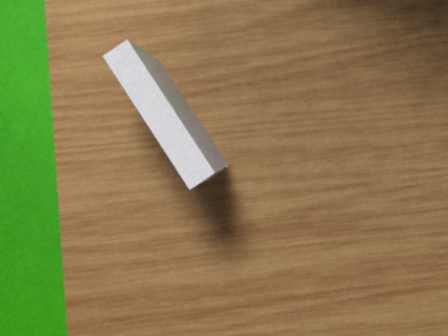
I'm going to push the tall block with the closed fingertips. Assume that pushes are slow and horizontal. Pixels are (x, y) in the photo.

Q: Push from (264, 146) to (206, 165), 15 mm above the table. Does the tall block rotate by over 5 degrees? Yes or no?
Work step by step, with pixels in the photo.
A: In the photo, it goes mostly left.
The center of mass is at (173, 116). Projected to the push's height, it's at (181, 118).
The push's line passes below the center of mass.
Pushing left, below the center of mass, turns it clockwise.
Answer: Yes
